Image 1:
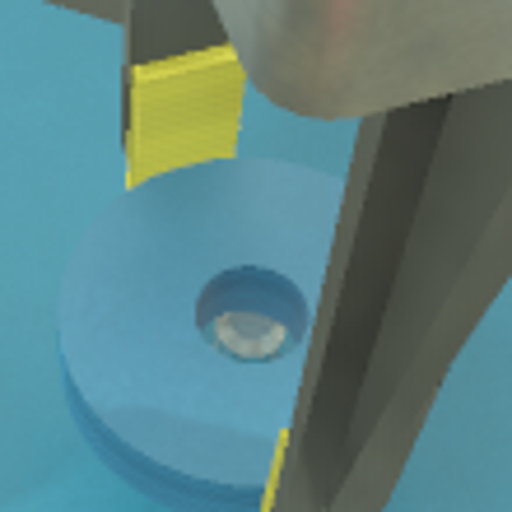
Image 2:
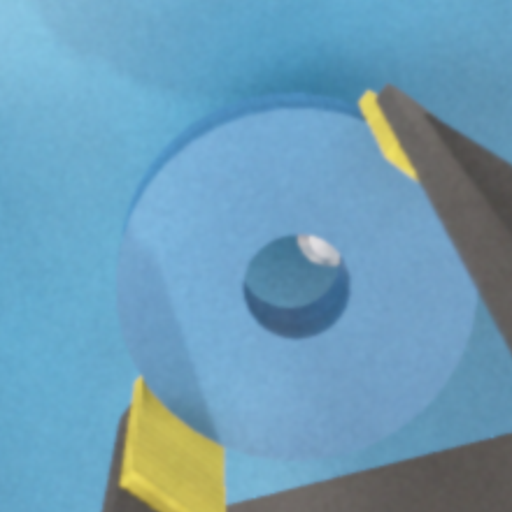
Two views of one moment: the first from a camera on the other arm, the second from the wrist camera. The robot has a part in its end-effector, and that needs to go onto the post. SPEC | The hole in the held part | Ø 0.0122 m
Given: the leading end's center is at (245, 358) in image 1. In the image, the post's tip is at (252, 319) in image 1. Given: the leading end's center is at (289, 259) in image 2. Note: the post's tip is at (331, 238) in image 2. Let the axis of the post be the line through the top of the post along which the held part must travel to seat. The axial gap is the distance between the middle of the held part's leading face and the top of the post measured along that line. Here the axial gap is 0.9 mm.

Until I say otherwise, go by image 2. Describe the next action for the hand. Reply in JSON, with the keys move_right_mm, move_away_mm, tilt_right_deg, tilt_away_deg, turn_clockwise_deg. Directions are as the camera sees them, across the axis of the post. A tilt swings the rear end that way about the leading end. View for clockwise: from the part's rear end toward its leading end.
{"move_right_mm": 5.5, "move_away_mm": -1.0, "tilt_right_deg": -2, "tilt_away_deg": 1, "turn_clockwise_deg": 0}
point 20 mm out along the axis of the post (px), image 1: (269, 221)
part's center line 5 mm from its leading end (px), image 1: (248, 335)
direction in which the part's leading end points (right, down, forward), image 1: [-0.06, 0.45, 0.89]
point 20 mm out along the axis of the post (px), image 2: (351, 305)
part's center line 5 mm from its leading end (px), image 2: (293, 273)
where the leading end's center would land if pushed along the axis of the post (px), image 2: (289, 256)
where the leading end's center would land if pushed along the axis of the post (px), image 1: (244, 362)
